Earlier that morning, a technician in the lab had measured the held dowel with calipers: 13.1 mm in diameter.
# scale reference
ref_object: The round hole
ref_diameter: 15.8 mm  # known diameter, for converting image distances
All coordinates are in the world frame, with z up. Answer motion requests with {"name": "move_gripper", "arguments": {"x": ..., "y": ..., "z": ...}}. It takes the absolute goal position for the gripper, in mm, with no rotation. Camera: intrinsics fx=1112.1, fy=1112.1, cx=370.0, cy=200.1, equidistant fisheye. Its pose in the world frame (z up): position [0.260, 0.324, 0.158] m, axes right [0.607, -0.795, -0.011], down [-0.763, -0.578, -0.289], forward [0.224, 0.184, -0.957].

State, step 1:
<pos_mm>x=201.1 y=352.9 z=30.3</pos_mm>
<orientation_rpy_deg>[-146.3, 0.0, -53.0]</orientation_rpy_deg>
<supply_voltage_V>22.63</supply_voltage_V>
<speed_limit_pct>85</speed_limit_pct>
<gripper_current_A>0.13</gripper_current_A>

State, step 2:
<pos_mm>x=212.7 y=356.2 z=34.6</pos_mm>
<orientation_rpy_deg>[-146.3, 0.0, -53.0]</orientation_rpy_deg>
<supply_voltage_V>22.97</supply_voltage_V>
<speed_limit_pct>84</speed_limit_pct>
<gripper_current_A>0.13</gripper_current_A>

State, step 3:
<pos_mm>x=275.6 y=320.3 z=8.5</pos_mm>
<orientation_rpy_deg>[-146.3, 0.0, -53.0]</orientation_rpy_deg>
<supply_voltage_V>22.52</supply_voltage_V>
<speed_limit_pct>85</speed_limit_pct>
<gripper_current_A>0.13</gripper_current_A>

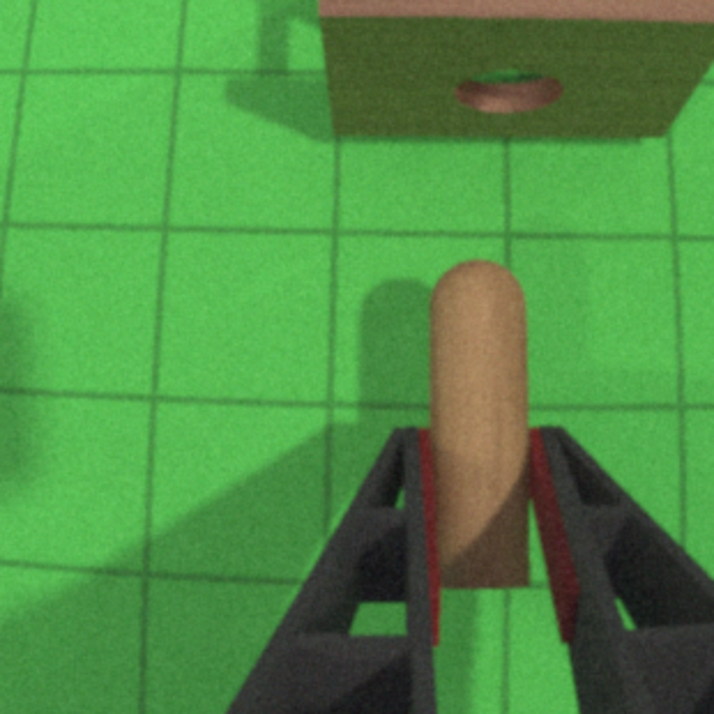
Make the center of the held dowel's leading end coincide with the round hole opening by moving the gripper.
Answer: {"name": "move_gripper", "arguments": {"x": 299.2, "y": 331.3, "z": 6.7}}
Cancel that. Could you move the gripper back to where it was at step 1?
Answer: {"name": "move_gripper", "arguments": {"x": 201.1, "y": 352.9, "z": 30.3}}
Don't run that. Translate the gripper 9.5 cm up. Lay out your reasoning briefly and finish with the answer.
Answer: Now at x=275.6 y=320.3 z=8.5
Move by x=0.0 y=0.0 z=95.0
x: 275.6 + 0.0 = 275.6
y: 320.3 + 0.0 = 320.3
z: 8.5 + 95.0 = 103.5
=> {"name": "move_gripper", "arguments": {"x": 275.6, "y": 320.3, "z": 103.5}}
